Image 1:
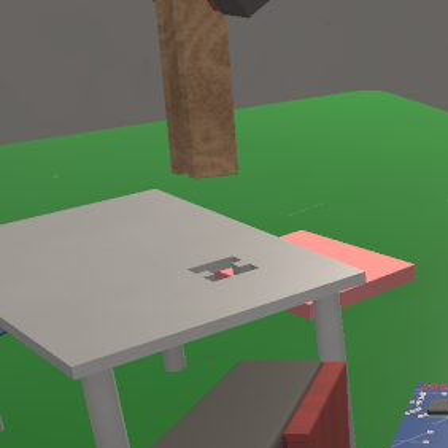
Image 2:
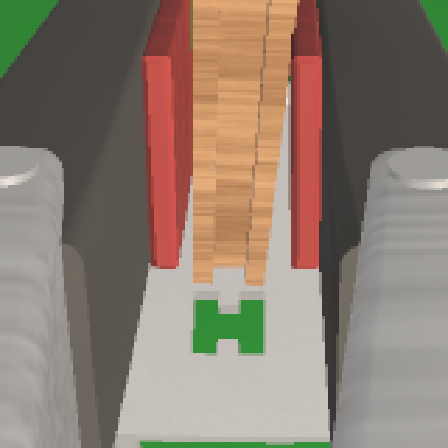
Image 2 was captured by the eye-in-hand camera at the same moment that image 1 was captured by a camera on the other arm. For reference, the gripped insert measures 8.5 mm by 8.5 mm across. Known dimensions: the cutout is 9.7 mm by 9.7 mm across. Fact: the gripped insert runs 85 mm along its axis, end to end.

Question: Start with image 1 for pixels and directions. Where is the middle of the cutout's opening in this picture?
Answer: (223, 268)

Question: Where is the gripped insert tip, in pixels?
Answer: (205, 173)

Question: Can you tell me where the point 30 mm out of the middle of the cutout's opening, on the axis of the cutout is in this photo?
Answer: (197, 105)

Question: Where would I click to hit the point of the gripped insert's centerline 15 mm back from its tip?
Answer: (197, 87)

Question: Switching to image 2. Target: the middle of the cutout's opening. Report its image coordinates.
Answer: (228, 322)

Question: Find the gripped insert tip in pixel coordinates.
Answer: (229, 253)

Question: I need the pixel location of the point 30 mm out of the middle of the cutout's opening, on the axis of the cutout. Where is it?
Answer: (219, 199)

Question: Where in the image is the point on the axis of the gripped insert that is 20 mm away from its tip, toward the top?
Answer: (233, 175)

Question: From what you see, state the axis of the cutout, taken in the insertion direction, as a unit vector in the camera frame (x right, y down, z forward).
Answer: [0.00, 0.69, 0.72]

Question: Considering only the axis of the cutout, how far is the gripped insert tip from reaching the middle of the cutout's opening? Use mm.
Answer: 17.8 mm

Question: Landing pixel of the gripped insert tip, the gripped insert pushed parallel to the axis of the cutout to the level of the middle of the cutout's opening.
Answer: (234, 321)

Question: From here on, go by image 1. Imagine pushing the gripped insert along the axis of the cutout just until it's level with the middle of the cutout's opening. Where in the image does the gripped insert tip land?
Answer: (220, 267)

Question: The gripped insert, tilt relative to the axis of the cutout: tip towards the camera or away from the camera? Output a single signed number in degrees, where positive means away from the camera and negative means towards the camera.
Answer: -6

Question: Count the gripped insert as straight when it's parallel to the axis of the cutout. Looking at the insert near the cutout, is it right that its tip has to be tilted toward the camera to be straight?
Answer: No

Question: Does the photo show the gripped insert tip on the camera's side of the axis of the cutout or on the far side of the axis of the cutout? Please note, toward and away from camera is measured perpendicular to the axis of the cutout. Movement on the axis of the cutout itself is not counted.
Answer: far side

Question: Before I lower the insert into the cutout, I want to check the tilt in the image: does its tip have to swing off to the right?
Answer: Yes

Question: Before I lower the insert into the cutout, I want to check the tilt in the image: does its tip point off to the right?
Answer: No

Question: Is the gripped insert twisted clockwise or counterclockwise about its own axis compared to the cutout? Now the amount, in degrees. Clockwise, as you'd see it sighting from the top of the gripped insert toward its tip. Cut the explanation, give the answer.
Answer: 0 degrees

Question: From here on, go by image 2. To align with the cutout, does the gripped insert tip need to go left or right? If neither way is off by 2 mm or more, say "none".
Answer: none

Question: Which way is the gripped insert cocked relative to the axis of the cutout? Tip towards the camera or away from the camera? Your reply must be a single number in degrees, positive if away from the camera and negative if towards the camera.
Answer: 7

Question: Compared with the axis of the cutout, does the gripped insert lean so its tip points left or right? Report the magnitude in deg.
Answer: 3 degrees left
